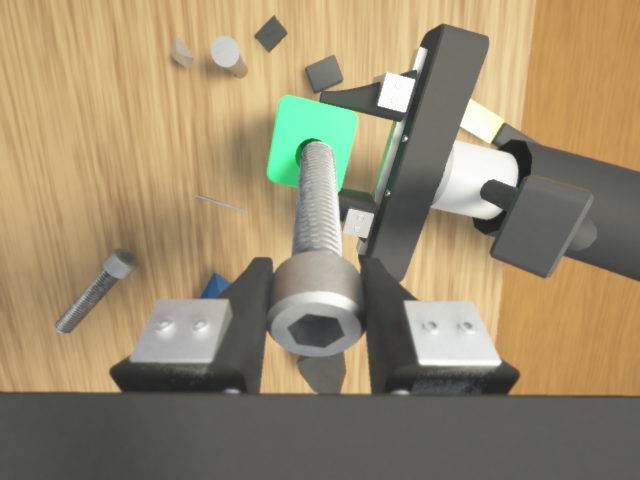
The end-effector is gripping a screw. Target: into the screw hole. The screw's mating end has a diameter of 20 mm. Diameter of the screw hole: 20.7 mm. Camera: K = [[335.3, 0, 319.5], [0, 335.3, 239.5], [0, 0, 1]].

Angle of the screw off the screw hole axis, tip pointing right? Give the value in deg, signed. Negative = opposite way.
1
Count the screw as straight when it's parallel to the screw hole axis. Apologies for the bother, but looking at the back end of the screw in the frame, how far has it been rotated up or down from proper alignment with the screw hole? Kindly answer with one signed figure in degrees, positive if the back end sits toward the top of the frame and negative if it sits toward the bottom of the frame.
-16°
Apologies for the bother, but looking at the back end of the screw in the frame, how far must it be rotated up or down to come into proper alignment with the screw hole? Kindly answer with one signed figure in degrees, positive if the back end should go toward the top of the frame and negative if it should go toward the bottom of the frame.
+16°
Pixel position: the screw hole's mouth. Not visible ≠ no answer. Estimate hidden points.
(312, 156)
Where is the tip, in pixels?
(318, 156)
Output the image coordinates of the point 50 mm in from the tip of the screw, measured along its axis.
(317, 203)
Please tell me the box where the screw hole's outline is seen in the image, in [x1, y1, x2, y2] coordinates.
[295, 138, 330, 173]
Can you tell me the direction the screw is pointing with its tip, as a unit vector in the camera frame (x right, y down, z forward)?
[0.00, -0.63, 0.78]
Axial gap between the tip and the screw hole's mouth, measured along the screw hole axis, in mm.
Hard to tell when looking along the axis: probably 0 to 15 mm. A look from the side would help.
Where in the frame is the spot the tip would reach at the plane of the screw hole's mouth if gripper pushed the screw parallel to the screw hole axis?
(317, 156)
